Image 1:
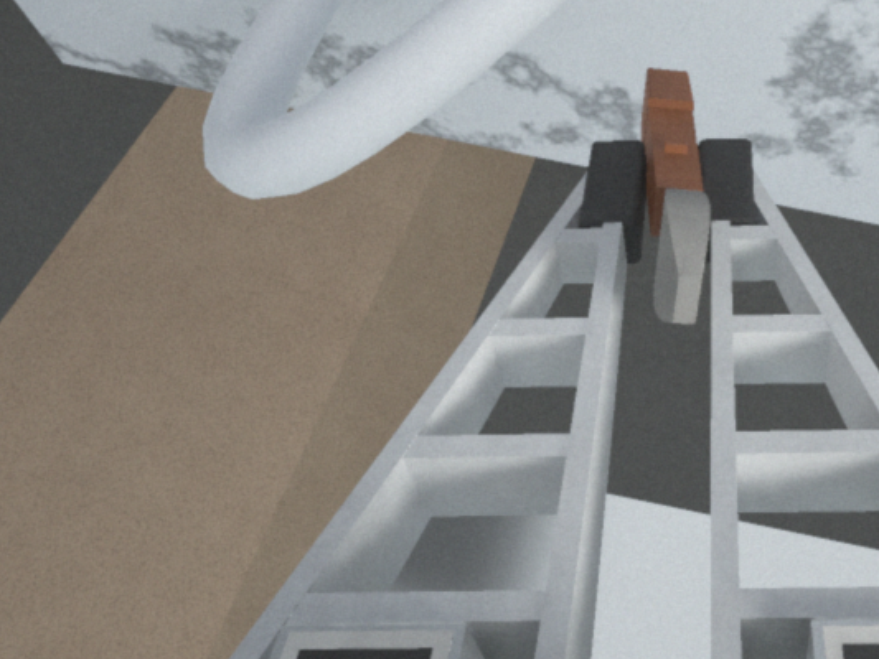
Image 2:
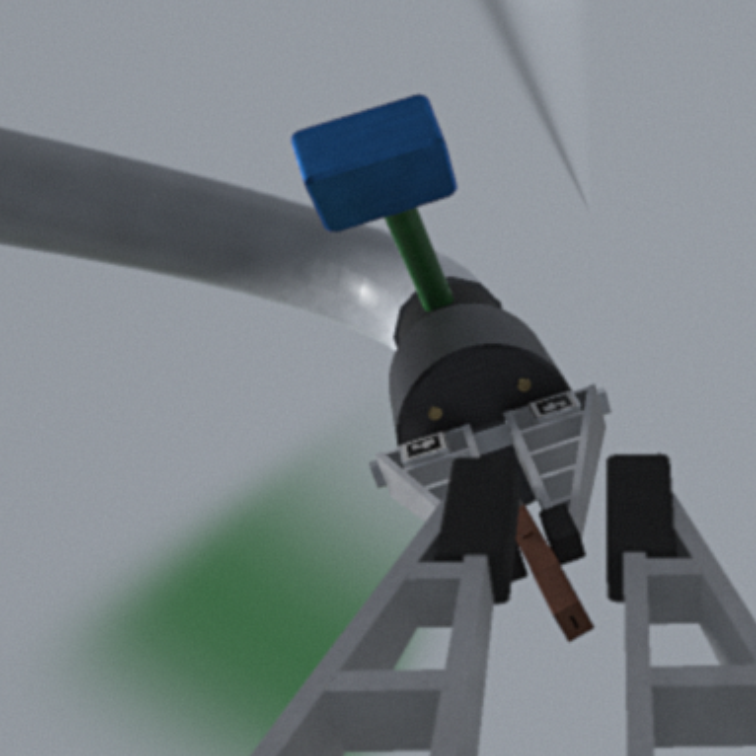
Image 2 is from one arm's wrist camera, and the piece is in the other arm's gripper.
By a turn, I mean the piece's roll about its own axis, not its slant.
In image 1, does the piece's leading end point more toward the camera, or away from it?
Away
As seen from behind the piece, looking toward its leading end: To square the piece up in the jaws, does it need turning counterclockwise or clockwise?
Counterclockwise
